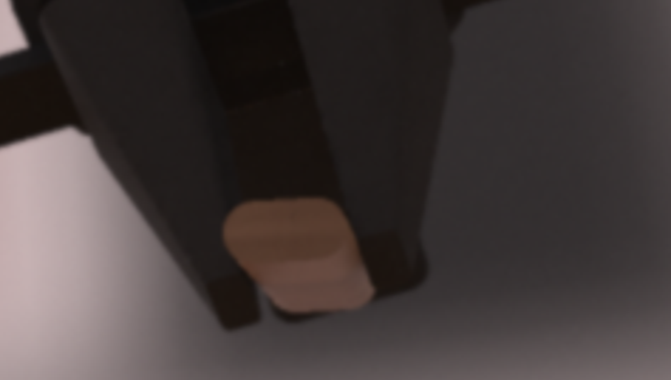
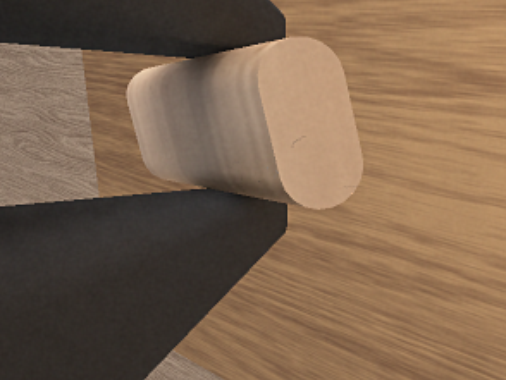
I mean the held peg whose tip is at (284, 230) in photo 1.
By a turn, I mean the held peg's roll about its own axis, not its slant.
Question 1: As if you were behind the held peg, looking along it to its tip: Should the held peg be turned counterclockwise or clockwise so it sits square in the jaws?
clockwise
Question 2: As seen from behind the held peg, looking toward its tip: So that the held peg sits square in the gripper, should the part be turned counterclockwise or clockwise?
clockwise
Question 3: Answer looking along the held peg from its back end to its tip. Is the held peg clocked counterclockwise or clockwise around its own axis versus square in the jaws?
counterclockwise
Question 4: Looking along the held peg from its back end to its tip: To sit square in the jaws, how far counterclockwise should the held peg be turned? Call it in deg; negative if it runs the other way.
-13
